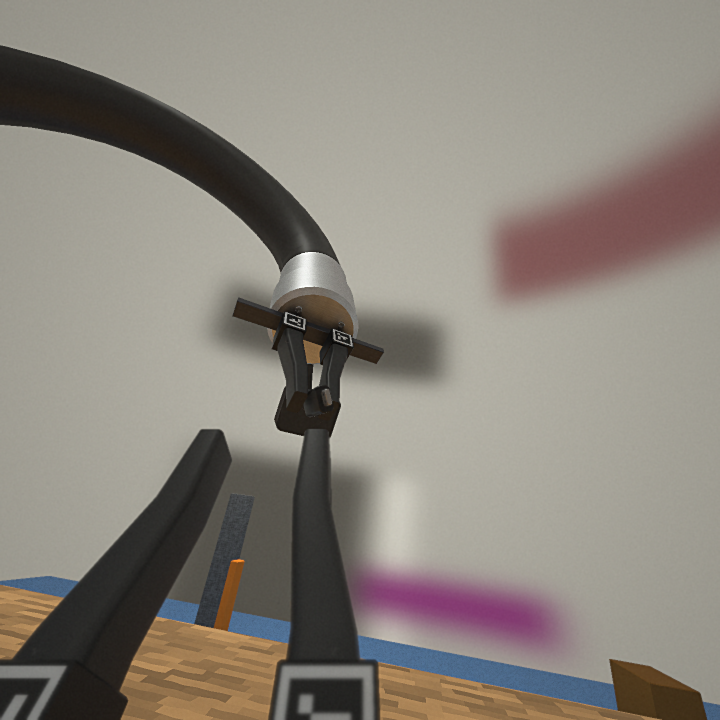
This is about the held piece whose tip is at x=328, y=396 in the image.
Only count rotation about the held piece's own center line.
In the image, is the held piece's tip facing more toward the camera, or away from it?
toward
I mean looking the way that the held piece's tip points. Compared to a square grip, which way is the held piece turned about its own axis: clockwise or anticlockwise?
clockwise
